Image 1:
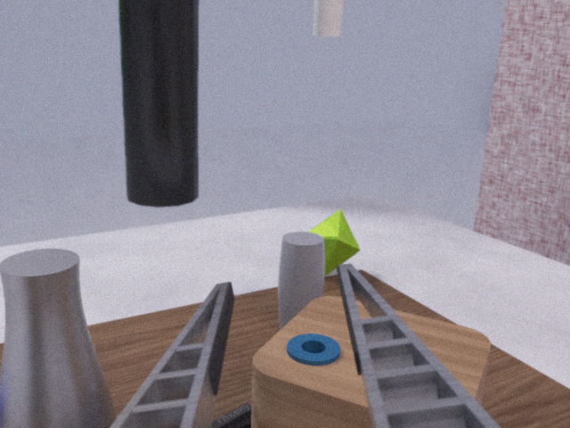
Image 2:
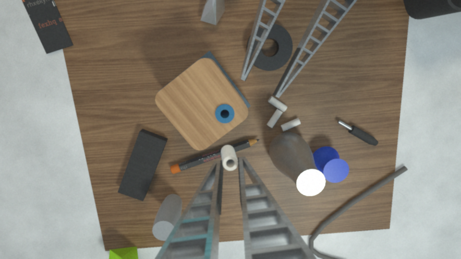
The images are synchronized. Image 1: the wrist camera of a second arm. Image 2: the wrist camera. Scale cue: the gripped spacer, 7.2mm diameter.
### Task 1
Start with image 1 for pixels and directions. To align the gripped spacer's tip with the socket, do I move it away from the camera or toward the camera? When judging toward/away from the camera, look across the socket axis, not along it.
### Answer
toward

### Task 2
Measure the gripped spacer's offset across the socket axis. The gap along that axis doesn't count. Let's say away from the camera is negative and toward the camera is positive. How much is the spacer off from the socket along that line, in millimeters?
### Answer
-2 mm

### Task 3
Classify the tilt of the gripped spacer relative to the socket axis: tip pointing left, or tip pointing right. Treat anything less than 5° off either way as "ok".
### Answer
ok

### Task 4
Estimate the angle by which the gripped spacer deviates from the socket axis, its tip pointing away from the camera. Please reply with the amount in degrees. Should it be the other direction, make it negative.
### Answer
4

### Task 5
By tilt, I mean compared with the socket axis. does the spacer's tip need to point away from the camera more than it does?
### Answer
no
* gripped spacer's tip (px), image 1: (326, 35)
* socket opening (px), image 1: (313, 346)
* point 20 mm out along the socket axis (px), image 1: (317, 286)
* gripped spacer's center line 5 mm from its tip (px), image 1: (328, 14)
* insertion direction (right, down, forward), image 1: [-0.04, 0.96, 0.29]
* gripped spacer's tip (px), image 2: (227, 151)
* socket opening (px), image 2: (224, 113)
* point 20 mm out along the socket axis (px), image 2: (225, 119)
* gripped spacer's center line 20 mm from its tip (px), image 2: (230, 163)
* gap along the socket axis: 90 mm
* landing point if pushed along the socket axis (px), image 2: (225, 116)
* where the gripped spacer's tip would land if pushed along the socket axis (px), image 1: (309, 343)
